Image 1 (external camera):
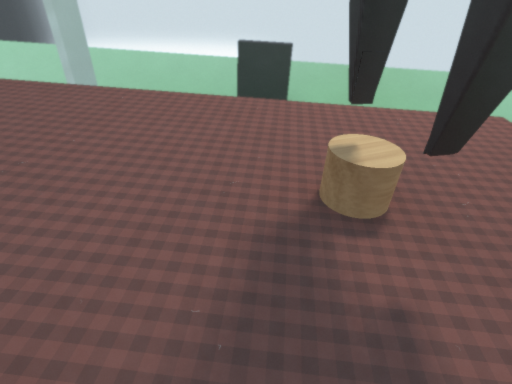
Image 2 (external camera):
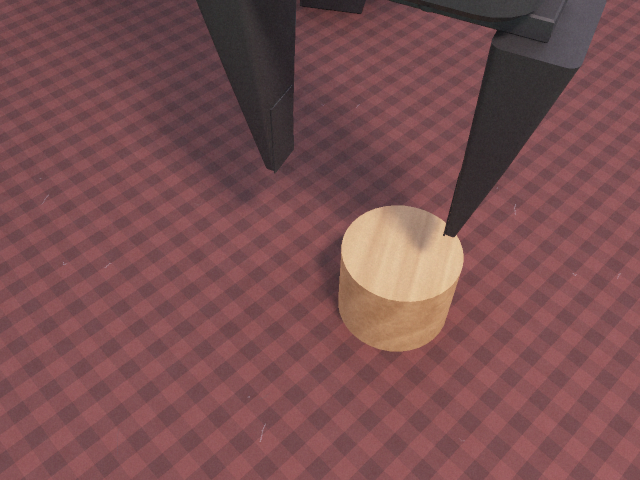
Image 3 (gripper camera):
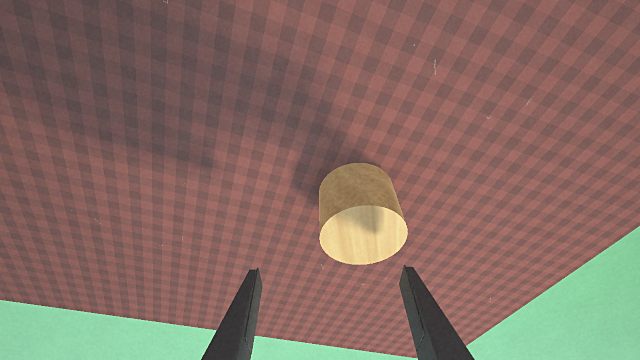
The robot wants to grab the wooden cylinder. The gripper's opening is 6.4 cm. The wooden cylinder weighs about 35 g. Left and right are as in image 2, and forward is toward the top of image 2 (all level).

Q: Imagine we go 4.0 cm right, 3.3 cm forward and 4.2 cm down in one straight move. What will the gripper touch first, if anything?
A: Nothing
